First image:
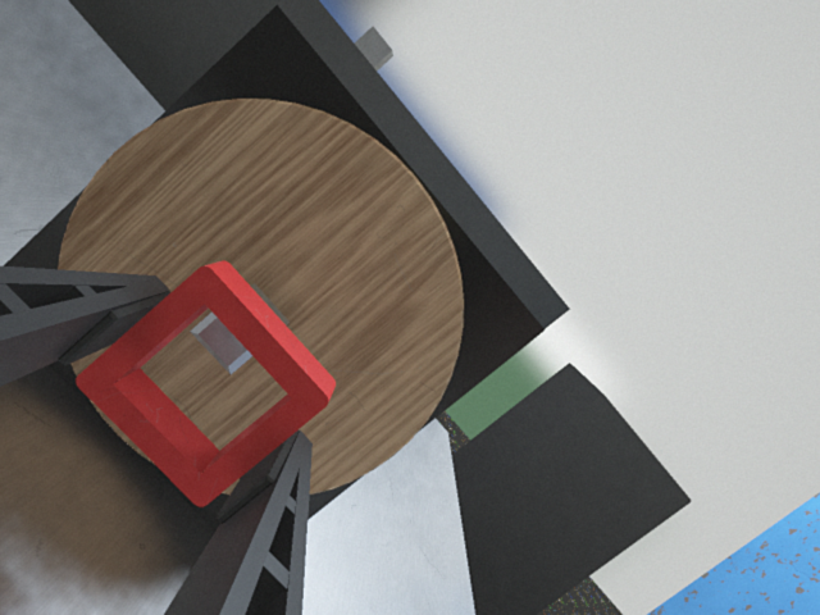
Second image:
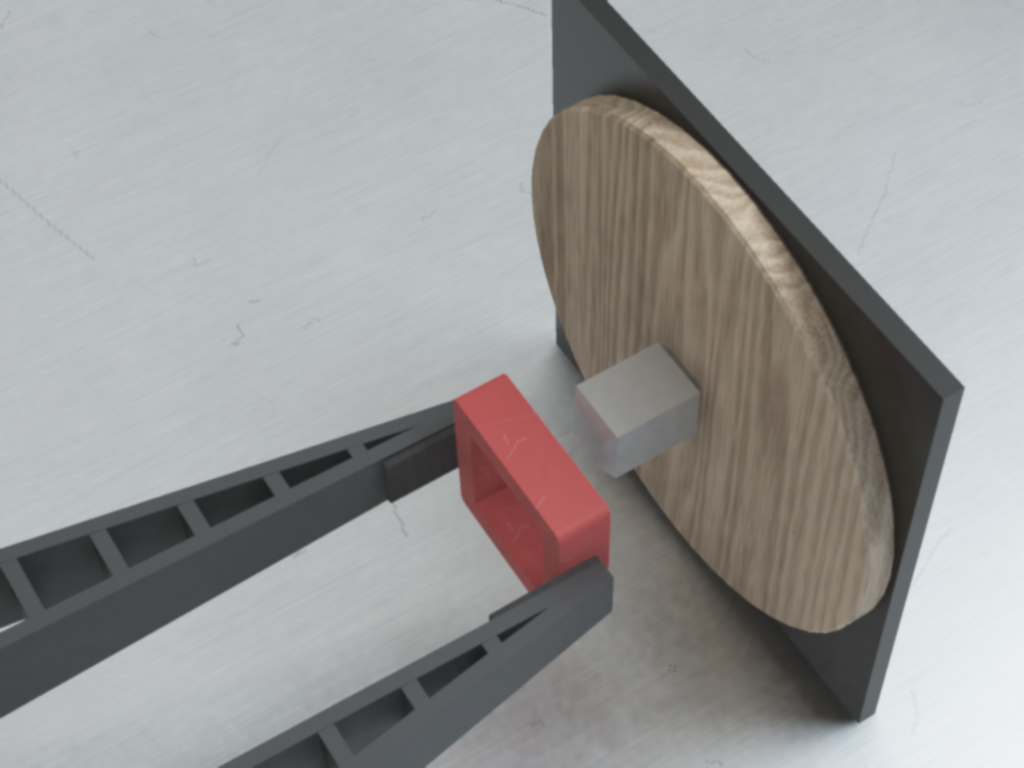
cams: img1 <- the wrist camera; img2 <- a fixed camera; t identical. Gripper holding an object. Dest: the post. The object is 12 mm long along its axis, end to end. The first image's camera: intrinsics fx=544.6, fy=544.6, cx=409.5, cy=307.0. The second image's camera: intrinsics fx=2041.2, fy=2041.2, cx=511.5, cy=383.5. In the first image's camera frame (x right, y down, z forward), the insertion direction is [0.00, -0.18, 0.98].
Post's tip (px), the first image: (229, 336)
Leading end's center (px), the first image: (221, 374)
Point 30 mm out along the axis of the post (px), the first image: (179, 371)
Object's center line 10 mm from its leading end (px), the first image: (205, 388)
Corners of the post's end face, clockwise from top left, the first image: (197, 334), (229, 306), (260, 339), (228, 366)
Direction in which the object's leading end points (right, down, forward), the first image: [0.00, -0.18, 0.98]
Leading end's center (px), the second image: (556, 490)
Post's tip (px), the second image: (588, 436)
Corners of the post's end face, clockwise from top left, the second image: (573, 402), (603, 440), (602, 470), (573, 432)
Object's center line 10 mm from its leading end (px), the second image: (514, 513)
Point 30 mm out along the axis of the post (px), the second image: (461, 505)
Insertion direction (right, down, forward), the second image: [0.85, -0.45, 0.28]
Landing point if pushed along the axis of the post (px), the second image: (603, 465)
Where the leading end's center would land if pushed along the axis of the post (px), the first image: (236, 361)
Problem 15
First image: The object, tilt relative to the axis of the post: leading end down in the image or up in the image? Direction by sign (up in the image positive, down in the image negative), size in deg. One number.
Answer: 0
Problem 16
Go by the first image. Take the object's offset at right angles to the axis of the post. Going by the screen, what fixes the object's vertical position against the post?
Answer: Bring it higher
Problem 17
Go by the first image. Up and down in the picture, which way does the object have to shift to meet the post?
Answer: Up
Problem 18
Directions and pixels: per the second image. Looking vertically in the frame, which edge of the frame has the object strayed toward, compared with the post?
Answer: The bottom edge
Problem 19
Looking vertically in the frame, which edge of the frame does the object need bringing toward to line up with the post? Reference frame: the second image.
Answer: The top edge
